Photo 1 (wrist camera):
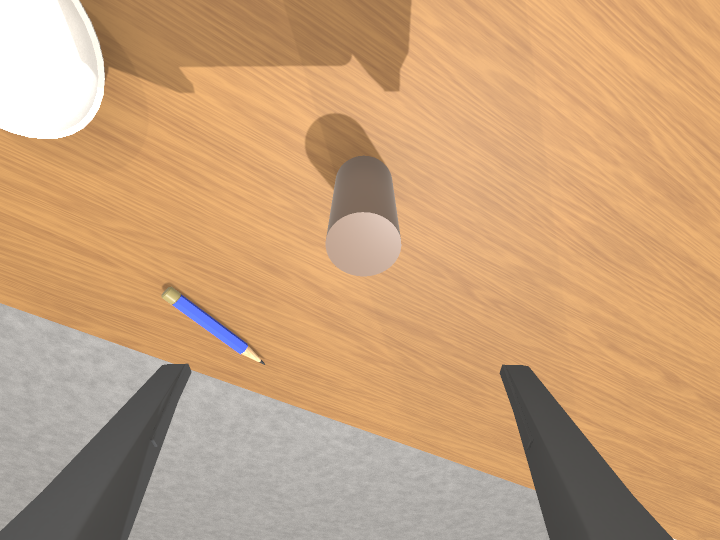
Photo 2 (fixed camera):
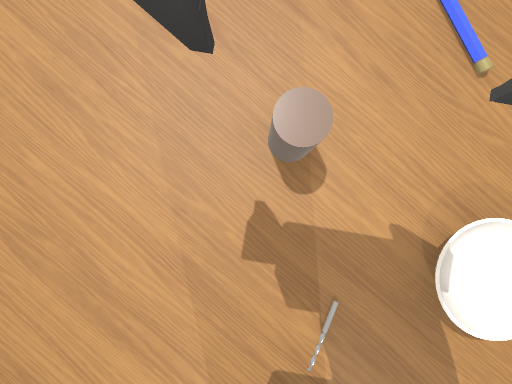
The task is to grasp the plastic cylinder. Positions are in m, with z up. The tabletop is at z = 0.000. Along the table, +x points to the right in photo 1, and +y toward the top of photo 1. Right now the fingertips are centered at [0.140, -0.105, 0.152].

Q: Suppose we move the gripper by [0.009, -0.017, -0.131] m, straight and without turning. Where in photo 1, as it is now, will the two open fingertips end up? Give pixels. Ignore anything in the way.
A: [290, 216] and [447, 216]

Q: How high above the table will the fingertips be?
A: 0.021 m

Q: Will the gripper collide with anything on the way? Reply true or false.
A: false
